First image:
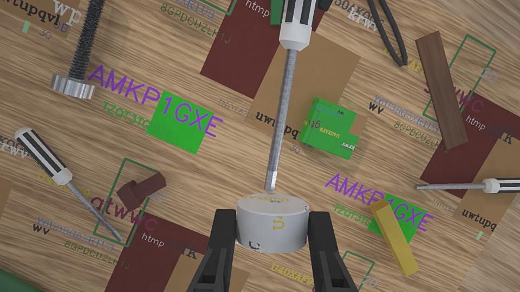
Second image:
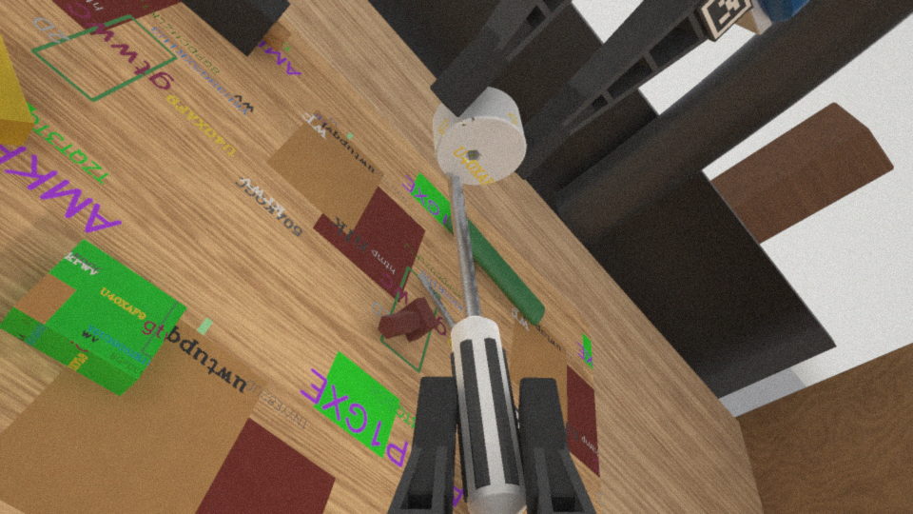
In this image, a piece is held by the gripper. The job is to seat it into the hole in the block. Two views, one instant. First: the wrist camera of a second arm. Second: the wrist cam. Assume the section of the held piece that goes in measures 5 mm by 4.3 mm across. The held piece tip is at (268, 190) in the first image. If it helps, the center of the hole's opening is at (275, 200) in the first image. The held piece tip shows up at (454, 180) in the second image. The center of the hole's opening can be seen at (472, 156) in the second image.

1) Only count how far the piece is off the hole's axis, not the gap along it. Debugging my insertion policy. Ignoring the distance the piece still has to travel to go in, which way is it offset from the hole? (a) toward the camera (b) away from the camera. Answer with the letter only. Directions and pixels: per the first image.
b
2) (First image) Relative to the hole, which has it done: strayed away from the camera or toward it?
away
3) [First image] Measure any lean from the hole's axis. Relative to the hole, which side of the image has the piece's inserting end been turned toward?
Left
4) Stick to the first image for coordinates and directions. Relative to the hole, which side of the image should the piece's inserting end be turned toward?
Right
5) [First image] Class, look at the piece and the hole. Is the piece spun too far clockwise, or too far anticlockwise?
clockwise
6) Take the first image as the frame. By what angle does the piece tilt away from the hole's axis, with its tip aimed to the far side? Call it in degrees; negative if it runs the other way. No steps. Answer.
5
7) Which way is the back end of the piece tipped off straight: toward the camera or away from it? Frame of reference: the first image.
The back end is tipped toward the camera.
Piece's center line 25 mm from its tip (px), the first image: (277, 138)
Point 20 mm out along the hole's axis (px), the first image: (277, 156)
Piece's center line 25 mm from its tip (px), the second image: (460, 227)
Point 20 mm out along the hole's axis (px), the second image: (478, 199)
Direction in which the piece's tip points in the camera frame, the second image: [-0.09, -0.71, 0.70]
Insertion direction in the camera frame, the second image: [-0.09, -0.79, 0.60]
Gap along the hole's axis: 1.9 mm
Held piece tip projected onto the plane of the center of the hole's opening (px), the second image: (453, 176)
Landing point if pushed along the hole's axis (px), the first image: (268, 193)
